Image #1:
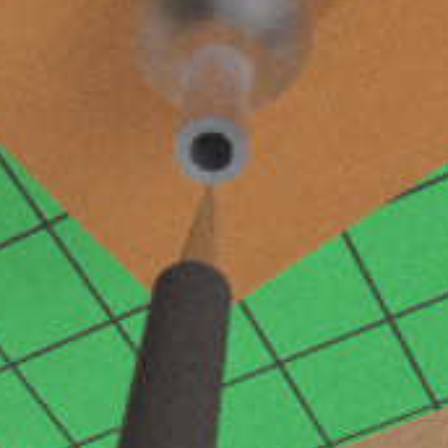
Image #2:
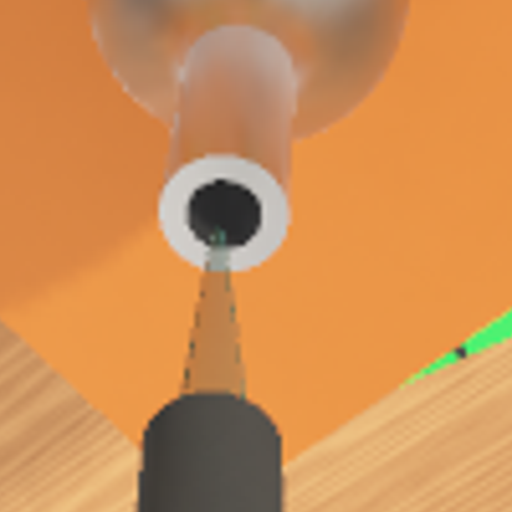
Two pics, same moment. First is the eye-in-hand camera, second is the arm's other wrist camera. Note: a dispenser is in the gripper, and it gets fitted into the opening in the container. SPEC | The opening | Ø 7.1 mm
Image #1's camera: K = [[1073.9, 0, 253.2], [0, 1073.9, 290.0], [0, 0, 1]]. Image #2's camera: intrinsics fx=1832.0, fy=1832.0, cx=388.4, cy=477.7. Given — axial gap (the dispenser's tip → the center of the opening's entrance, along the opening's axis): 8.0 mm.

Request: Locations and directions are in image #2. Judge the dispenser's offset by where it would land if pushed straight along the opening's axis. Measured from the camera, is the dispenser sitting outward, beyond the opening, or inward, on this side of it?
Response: Inward
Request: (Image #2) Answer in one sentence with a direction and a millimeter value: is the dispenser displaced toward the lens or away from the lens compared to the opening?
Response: It is displaced 2 mm toward the lens.
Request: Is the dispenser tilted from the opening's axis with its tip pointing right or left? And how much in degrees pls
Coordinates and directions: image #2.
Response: left, 2 degrees
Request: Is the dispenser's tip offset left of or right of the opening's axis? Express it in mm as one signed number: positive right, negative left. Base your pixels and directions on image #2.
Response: 0
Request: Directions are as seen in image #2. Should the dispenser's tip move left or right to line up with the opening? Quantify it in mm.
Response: 0 mm
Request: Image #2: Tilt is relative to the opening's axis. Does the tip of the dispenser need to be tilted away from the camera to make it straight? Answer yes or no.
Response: yes
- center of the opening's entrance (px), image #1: [211, 151]
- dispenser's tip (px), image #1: [210, 187]
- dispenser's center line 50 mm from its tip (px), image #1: [178, 377]
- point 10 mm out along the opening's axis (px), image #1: [209, 180]
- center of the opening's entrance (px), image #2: [224, 215]
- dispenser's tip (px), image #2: [218, 234]
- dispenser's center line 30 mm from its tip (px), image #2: [212, 432]
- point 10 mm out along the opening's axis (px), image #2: [218, 266]
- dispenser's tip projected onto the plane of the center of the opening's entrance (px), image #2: [222, 194]
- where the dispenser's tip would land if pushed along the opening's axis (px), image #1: [212, 163]
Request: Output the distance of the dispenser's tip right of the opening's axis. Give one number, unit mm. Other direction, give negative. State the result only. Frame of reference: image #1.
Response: 0
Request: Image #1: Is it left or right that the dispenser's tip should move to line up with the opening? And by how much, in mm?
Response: 0 mm
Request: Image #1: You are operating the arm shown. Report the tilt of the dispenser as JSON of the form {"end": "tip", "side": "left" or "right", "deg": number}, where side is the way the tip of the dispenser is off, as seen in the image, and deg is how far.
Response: {"end": "tip", "side": "right", "deg": 2}
